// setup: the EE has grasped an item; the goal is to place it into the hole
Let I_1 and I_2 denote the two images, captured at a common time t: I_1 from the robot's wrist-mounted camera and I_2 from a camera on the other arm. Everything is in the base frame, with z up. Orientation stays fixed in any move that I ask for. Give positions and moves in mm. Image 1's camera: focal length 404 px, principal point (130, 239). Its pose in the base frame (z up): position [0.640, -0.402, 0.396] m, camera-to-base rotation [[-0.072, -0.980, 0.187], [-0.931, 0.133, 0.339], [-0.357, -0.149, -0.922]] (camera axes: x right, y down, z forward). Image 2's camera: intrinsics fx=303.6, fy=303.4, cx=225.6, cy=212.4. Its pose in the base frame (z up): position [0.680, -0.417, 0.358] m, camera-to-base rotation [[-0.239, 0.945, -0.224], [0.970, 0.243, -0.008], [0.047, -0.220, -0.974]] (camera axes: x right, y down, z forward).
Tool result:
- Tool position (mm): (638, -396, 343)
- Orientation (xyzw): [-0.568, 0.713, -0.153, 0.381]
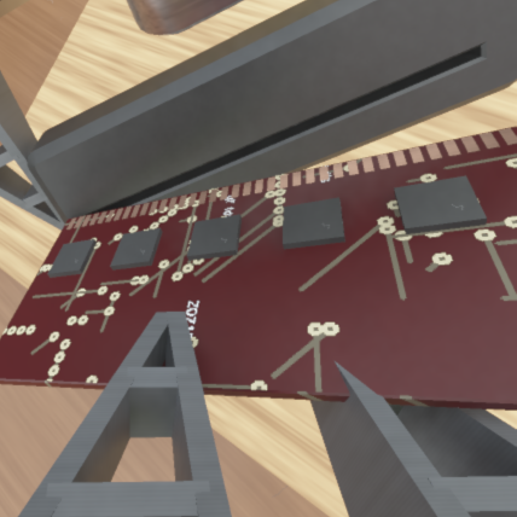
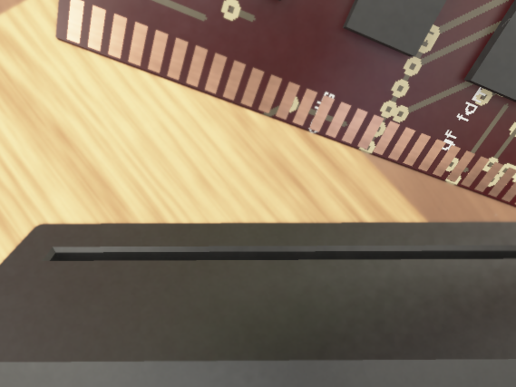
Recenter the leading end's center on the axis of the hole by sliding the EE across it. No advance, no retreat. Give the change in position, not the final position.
(1, -6, 0)
